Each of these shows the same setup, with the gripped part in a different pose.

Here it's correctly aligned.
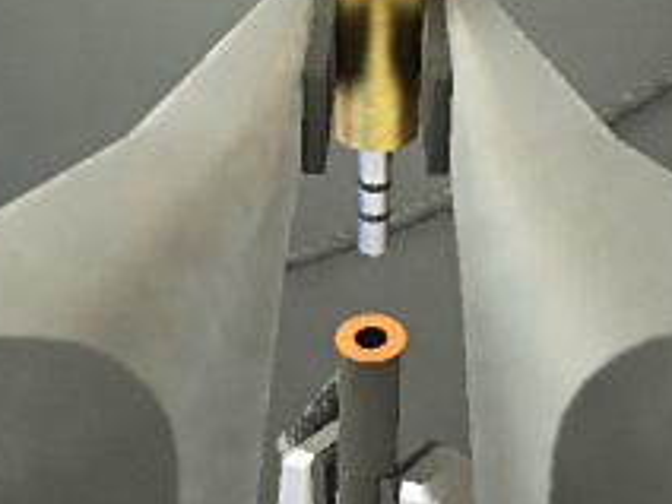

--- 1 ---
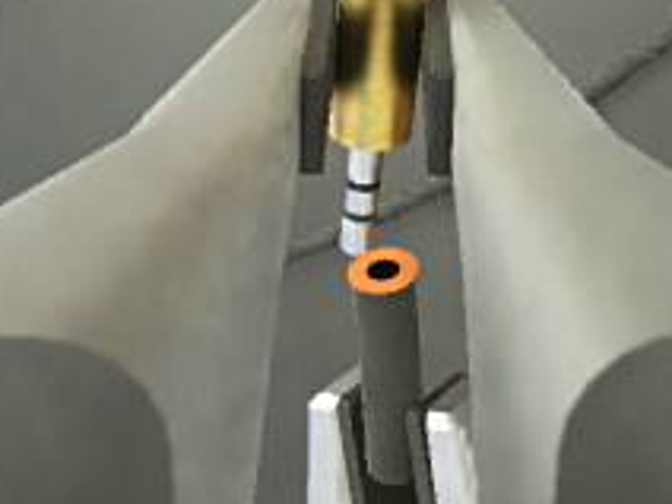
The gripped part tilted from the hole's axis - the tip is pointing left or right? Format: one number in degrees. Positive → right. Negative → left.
-10
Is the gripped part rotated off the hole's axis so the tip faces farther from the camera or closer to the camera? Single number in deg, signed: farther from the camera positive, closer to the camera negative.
0
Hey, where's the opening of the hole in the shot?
(383, 270)

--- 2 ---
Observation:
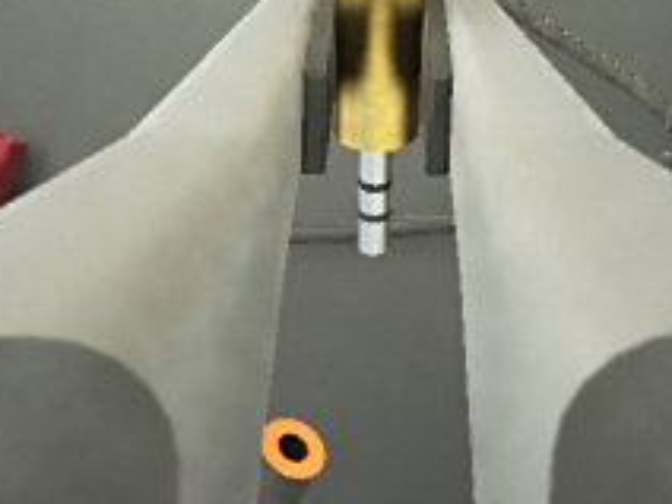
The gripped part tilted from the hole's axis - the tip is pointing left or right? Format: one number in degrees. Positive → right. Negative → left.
+21
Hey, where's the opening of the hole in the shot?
(293, 448)

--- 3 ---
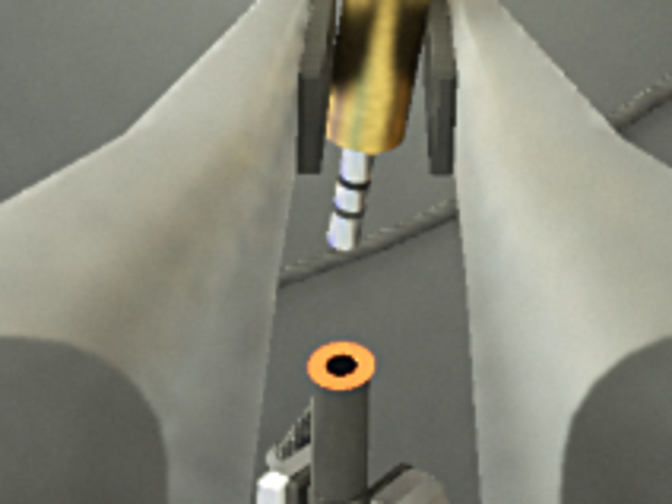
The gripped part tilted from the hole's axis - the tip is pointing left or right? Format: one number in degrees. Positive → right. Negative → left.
-8
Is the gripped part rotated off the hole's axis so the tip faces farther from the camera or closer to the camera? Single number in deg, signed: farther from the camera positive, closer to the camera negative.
+3
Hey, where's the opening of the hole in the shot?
(341, 365)

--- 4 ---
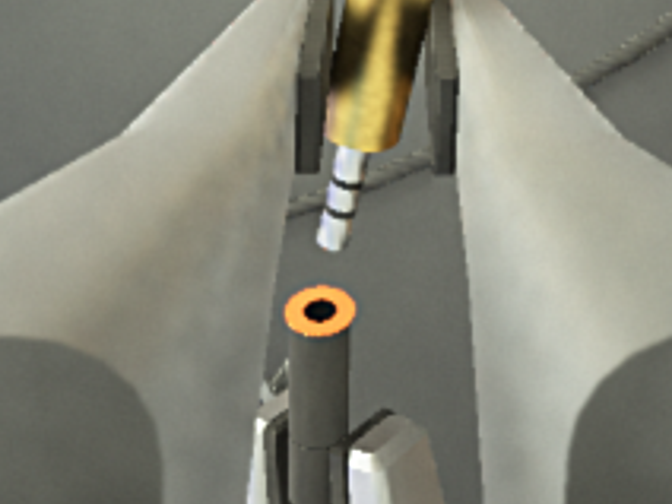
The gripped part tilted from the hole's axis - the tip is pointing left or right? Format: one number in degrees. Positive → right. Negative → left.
-11
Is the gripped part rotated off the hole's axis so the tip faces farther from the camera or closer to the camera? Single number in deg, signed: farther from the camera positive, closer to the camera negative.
-1
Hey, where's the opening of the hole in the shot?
(320, 310)

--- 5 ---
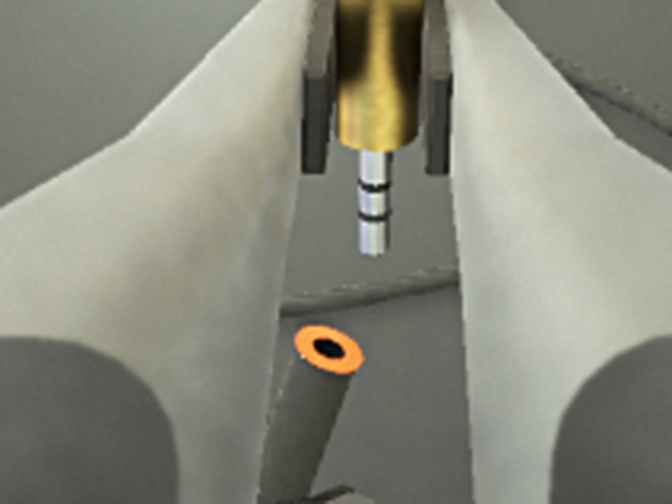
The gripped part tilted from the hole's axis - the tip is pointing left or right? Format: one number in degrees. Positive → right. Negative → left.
+17
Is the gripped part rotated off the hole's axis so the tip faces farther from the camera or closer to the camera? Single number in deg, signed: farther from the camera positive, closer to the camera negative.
+11
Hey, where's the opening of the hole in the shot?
(329, 349)
